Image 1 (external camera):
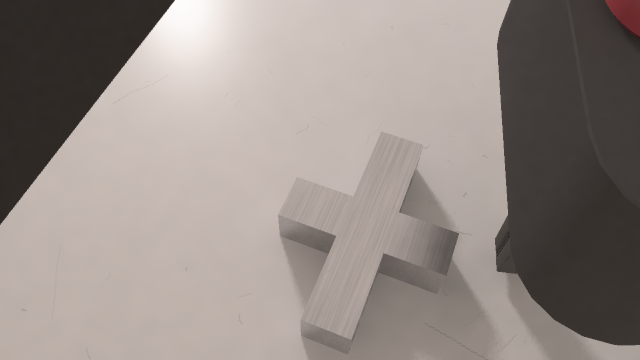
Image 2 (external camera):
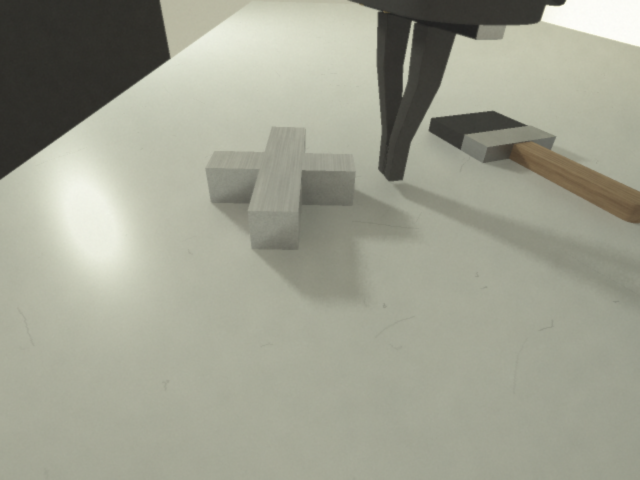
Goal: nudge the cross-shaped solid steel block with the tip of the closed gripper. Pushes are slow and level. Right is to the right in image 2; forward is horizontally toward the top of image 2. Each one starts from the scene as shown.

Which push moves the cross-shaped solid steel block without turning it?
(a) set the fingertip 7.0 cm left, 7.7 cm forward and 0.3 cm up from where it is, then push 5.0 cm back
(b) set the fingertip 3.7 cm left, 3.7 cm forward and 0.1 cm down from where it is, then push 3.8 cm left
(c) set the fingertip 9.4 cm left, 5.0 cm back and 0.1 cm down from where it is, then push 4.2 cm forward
(a)

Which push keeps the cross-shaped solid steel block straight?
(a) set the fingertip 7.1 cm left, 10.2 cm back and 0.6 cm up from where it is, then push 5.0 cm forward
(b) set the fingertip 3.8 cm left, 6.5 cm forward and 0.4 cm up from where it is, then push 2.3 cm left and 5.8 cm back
(a)

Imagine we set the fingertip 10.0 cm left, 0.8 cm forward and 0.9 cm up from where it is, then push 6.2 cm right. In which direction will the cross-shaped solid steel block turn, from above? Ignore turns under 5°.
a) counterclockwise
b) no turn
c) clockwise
c

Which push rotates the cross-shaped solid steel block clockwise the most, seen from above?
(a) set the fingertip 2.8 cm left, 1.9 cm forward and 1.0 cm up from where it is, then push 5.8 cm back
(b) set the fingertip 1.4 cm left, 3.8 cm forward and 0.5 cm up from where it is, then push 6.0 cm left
(a)

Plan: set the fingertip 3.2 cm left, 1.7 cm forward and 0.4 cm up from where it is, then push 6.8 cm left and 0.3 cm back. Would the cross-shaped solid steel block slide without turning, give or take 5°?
No.

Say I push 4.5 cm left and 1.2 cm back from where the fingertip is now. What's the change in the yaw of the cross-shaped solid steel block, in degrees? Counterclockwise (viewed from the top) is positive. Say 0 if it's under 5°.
0

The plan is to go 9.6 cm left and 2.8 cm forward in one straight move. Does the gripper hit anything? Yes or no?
Yes

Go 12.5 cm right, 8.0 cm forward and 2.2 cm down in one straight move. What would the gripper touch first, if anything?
The table
